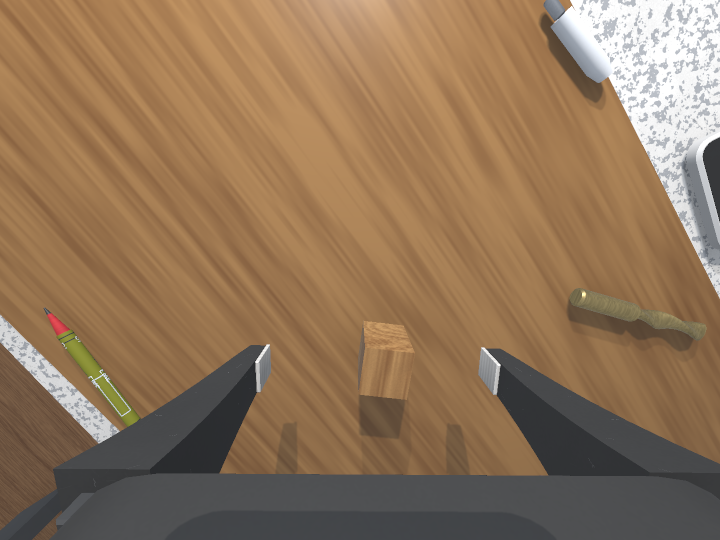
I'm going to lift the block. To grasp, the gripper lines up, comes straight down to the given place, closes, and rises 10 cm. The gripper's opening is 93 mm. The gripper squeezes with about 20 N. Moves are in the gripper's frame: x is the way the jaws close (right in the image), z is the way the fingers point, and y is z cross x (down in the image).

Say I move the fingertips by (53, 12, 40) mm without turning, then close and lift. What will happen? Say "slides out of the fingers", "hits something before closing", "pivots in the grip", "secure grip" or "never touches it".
hits something before closing

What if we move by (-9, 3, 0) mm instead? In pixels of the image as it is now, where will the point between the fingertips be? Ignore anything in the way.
(355, 365)

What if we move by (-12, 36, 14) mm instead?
(347, 410)

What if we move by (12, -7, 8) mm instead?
(401, 337)

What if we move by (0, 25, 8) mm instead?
(373, 399)
